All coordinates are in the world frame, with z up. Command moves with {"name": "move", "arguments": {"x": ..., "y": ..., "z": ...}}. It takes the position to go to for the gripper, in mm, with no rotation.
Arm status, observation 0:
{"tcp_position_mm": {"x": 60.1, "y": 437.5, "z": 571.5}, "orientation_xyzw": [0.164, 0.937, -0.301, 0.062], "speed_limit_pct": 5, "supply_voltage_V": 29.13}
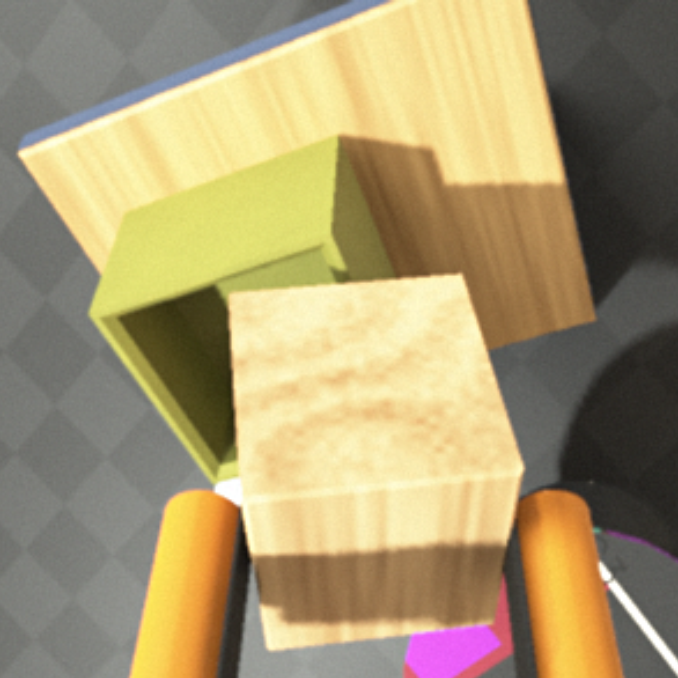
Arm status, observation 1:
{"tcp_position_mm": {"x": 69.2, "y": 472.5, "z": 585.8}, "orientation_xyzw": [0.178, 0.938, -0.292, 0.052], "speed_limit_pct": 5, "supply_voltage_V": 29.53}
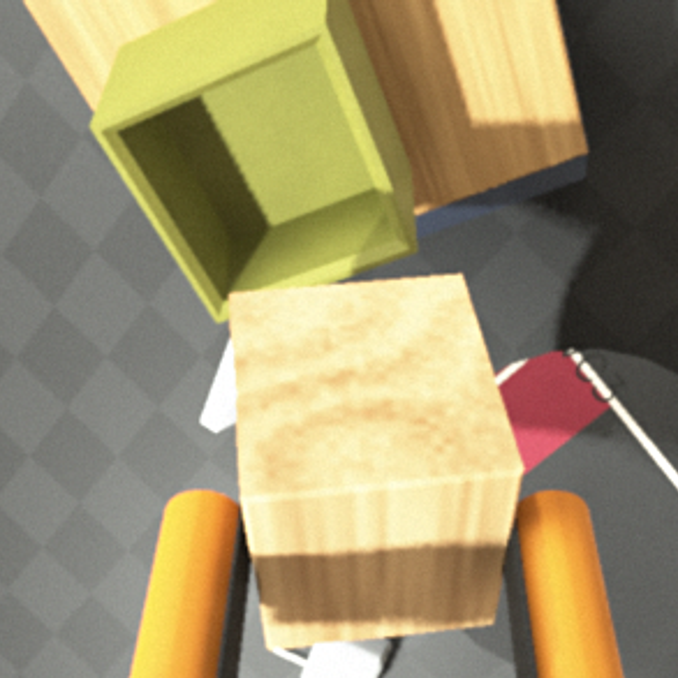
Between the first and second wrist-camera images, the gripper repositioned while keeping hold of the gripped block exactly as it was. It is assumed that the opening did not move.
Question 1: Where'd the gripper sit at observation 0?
{"x": 60.1, "y": 437.5, "z": 571.5}
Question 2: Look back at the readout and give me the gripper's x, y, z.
{"x": 69.2, "y": 472.5, "z": 585.8}
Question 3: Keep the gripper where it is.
{"name": "move", "arguments": {"x": 69.2, "y": 472.5, "z": 585.8}}
